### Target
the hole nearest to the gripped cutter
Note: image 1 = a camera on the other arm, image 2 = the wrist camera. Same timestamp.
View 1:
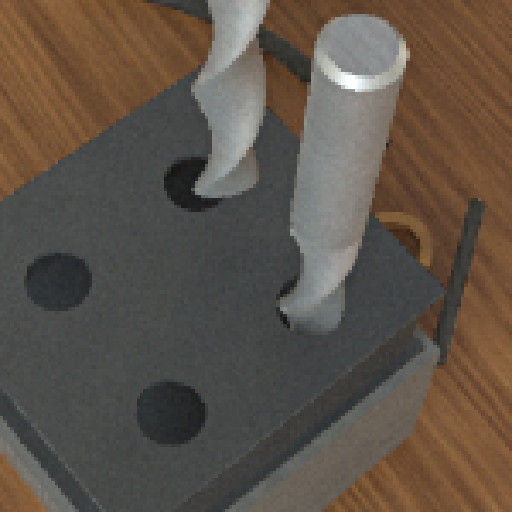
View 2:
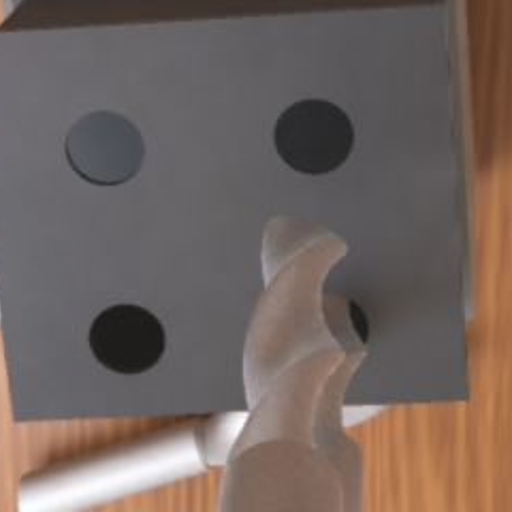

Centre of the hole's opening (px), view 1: (196,182)
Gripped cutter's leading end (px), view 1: (226,182)
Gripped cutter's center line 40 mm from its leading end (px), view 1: (230,51)
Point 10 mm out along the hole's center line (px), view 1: (197,157)
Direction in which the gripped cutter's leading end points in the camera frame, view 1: [-0.04, 0.59, 0.81]
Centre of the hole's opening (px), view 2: (314,136)
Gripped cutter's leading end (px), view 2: (305,238)
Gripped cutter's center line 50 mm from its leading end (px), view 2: (288,417)
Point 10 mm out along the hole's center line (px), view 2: (310,161)
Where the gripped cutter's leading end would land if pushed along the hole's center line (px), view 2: (311,194)
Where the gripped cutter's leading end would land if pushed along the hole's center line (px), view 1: (224,220)
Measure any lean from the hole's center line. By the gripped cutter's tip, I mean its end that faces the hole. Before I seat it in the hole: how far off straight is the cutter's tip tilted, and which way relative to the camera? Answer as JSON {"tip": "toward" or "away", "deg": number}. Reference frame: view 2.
{"tip": "away", "deg": 3}
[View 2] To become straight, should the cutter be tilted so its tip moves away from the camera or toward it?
It should be tilted so its tip moves toward the camera.
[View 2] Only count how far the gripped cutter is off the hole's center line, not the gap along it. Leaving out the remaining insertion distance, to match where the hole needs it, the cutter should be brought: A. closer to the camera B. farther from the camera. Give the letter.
A
